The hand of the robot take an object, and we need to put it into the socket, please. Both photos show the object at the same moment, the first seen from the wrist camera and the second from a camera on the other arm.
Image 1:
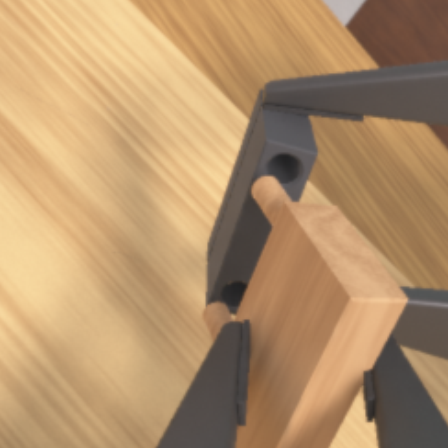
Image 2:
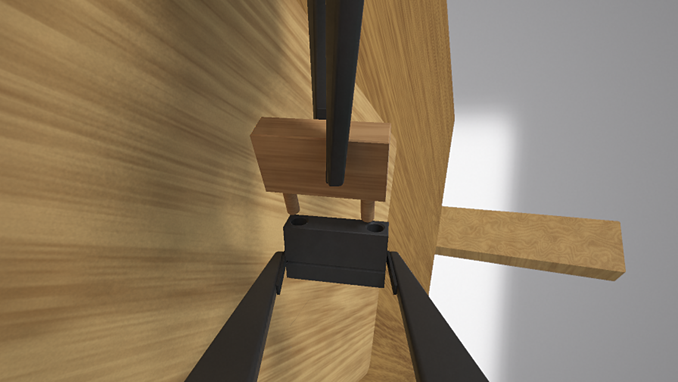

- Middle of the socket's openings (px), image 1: (259, 235)
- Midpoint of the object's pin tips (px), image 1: (237, 250)
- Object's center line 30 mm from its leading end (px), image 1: (301, 362)
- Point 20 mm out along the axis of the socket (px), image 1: (264, 299)
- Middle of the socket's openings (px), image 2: (336, 223)
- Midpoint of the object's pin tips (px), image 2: (329, 214)
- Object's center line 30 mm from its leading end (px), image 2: (323, 153)
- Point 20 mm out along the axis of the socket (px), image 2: (336, 175)
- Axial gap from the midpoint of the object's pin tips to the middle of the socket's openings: 1.9 mm
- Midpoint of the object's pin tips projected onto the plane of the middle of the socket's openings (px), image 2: (329, 218)
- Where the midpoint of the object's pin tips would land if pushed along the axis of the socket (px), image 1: (237, 245)

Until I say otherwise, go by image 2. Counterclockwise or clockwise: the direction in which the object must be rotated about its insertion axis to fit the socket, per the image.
counterclockwise

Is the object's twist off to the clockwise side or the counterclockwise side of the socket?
clockwise

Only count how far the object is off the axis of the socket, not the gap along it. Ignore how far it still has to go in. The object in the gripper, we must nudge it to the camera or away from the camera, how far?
To the camera, 3.9 mm.

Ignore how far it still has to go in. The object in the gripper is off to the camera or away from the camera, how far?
Away from the camera, 3.9 mm.

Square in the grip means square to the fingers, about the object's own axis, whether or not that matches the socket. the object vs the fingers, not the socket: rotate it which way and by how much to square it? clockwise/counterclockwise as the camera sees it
counterclockwise, 24°

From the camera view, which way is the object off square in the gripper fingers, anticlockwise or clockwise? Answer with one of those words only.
clockwise

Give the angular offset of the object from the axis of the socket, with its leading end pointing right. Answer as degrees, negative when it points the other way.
+4

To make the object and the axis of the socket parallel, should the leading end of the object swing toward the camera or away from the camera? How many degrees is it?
Toward, 19°

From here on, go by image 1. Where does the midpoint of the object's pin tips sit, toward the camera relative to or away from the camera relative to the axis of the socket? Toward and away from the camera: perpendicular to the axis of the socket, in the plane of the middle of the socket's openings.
Away

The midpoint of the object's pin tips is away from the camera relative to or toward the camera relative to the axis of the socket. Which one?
Away
